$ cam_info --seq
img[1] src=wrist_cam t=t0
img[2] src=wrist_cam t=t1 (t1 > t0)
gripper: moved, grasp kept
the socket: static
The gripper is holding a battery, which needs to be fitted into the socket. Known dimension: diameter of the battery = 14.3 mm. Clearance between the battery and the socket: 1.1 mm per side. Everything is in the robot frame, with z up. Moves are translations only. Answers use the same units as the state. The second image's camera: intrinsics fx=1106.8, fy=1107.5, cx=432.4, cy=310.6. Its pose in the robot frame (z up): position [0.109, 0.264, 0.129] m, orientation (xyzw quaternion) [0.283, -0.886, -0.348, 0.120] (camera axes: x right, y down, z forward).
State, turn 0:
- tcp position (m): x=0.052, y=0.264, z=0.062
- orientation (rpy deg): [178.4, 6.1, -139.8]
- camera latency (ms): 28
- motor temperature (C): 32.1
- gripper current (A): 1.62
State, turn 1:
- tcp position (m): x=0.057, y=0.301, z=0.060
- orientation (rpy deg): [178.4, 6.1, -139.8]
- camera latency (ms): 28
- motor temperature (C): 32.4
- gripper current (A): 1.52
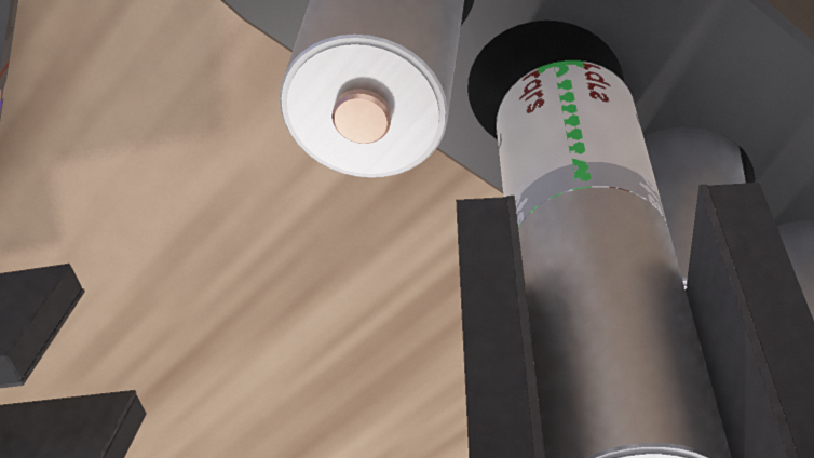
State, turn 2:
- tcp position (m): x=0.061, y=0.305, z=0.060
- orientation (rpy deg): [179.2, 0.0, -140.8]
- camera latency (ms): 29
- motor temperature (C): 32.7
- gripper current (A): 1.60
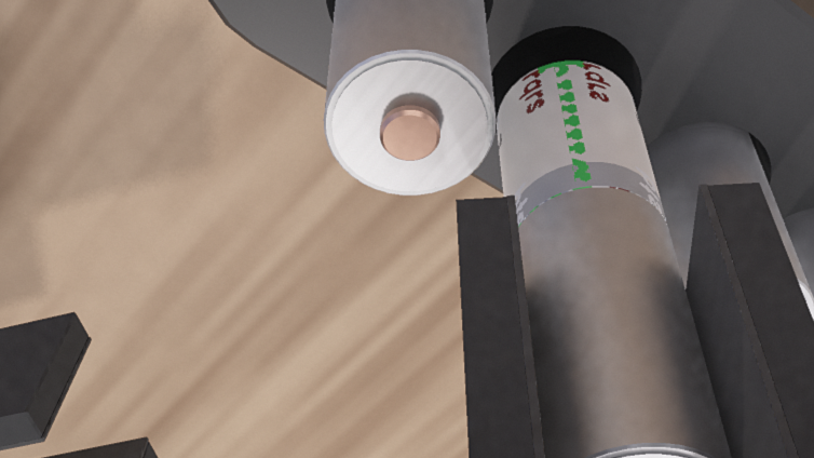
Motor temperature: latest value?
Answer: 32.7 C
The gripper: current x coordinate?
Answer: 0.061 m
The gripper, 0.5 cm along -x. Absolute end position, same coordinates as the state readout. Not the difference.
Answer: x=0.056, y=0.305, z=0.060
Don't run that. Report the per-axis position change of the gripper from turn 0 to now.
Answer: x=0.009, y=0.041, z=-0.002
